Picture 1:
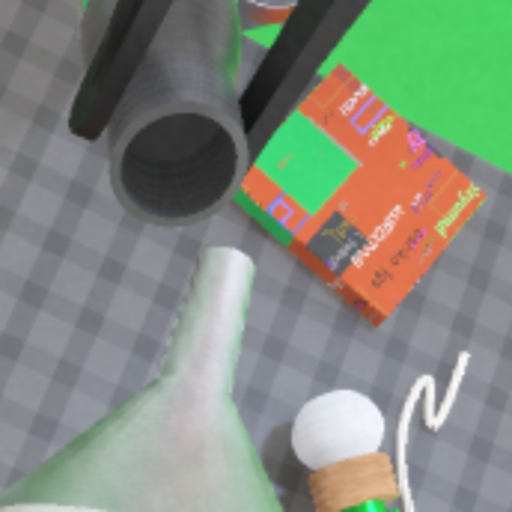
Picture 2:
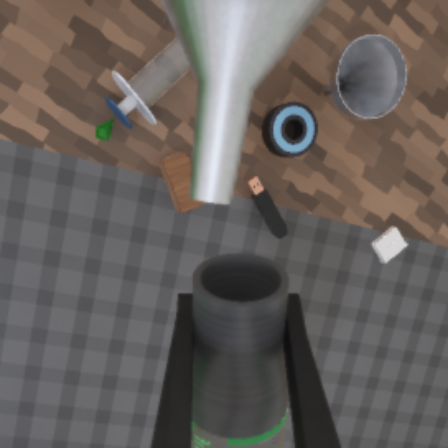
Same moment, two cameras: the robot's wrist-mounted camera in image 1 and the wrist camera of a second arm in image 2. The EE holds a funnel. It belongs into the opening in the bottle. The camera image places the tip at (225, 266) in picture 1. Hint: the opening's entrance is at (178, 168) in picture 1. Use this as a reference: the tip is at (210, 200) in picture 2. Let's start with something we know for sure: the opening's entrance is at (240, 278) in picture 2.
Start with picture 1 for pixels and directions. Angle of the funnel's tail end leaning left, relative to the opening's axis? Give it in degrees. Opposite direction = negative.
+20.3

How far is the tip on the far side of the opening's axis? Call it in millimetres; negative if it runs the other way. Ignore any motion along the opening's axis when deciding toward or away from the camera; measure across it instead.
+5.3

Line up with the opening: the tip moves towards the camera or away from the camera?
towards

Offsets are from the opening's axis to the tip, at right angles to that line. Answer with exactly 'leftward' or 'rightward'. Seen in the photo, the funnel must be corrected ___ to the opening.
leftward

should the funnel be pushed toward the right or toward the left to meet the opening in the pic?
toward the left

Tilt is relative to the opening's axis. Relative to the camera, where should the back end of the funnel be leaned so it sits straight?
Toward the camera
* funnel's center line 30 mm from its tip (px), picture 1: (179, 439)
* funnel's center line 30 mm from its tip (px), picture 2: (231, 43)
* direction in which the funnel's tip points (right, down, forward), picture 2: [-0.14, 0.95, 0.28]
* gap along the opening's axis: 18.7 mm
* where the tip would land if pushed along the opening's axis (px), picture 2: (209, 276)
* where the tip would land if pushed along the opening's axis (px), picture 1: (212, 189)

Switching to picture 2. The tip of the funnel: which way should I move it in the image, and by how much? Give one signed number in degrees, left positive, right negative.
-7.2°
